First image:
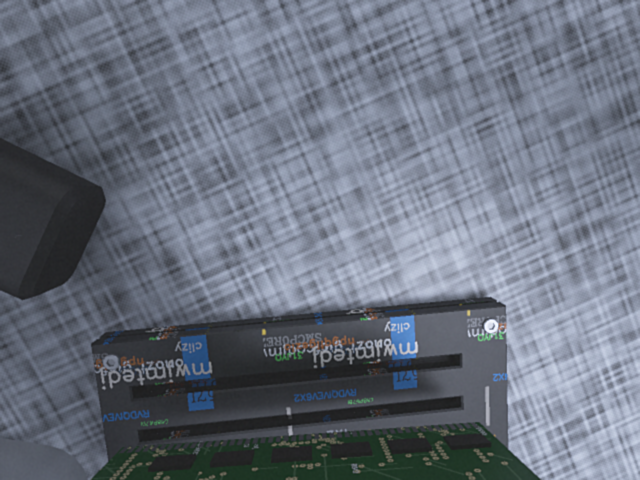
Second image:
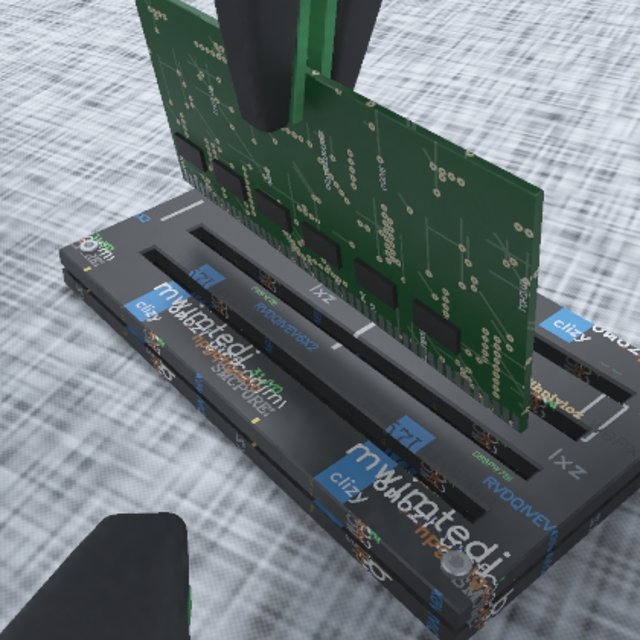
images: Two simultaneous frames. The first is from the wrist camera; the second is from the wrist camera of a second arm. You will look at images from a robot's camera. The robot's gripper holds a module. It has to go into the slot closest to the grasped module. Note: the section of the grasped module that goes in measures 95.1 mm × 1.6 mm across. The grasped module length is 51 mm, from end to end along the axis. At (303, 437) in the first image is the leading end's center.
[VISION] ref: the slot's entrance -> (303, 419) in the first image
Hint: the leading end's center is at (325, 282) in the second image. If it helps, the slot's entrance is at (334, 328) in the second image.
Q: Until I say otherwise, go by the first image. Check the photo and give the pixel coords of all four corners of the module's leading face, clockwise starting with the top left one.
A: (132, 446), (469, 422), (470, 428), (132, 452)

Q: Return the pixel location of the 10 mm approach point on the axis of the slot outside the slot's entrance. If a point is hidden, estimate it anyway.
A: (304, 439)

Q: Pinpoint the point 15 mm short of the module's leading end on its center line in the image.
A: (302, 463)

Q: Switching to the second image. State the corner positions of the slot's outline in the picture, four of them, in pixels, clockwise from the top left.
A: (189, 231), (202, 225), (537, 465), (523, 476)

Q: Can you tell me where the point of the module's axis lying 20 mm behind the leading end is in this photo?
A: (313, 206)

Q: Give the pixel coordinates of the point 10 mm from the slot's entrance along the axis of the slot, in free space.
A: (334, 290)

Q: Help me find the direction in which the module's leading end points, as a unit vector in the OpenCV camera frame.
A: [0.19, 0.72, 0.66]

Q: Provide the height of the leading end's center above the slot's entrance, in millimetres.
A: 13

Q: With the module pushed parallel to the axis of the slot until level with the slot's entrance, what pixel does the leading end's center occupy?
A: (324, 335)

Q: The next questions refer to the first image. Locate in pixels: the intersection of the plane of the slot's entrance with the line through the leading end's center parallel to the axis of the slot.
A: (301, 410)

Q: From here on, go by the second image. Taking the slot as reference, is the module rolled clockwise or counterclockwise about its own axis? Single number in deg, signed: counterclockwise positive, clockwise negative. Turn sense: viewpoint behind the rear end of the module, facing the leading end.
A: -1.3

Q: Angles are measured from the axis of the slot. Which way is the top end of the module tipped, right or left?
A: It's tipped left.

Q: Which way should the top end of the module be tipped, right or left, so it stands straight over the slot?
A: It should be tipped right.

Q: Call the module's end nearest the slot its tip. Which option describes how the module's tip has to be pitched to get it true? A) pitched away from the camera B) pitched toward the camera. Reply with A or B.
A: B

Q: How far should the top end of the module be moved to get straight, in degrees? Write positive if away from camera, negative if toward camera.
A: +8.5°

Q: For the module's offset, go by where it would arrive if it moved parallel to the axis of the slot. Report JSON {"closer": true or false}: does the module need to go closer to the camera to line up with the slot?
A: {"closer": false}

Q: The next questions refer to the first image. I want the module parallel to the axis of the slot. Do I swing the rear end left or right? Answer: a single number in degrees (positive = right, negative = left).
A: +1.9

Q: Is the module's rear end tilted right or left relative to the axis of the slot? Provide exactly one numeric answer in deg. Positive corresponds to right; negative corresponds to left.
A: -1.9
